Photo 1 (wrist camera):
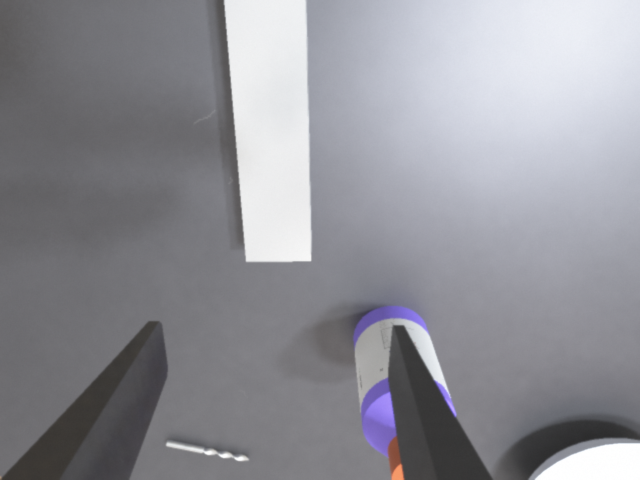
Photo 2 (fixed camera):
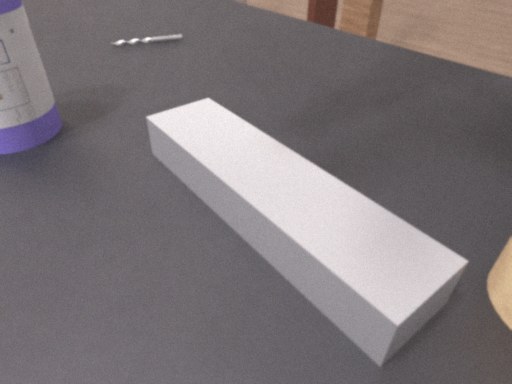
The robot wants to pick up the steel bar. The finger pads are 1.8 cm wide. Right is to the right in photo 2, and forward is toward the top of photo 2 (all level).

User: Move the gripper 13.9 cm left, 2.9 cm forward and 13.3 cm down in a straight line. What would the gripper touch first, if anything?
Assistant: The bottle
